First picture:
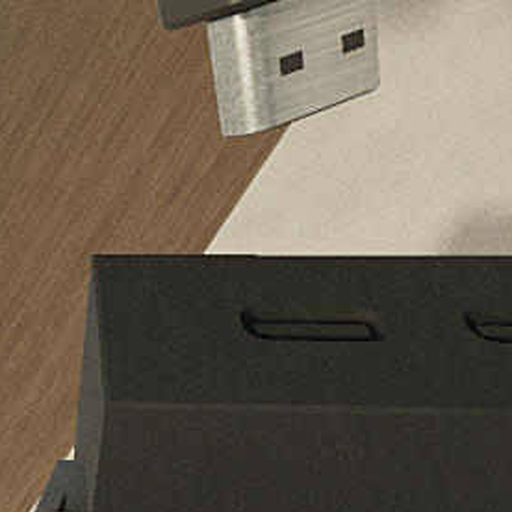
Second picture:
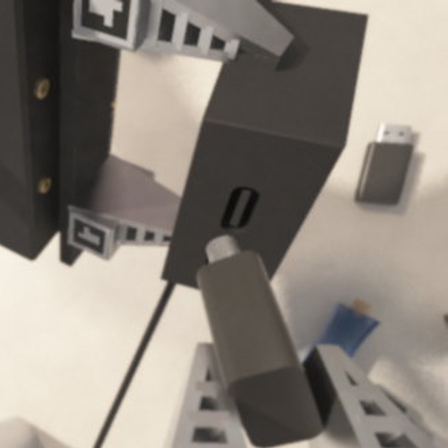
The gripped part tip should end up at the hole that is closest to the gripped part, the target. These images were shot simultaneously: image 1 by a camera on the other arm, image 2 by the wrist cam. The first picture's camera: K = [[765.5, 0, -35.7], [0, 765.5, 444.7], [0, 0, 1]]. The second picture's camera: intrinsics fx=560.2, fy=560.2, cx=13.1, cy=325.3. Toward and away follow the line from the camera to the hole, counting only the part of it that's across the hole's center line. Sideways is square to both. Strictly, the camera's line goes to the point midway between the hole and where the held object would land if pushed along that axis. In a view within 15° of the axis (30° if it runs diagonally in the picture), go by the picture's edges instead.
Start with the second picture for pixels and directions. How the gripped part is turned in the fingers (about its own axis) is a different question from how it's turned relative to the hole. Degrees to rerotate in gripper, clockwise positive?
+28°
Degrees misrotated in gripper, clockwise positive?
-28°
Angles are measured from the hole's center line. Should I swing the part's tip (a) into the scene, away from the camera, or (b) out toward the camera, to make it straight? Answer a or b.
b
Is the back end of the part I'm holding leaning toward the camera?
Yes.
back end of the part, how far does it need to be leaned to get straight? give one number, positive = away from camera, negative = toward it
+15°
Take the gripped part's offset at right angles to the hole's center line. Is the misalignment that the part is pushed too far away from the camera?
No
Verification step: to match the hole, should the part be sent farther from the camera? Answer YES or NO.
YES
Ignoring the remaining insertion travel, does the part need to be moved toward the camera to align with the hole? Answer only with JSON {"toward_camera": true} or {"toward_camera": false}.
{"toward_camera": false}
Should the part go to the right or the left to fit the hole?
It should go to the left.
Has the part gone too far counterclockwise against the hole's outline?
Yes
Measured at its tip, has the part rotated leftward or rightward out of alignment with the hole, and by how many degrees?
Leftward, 19°
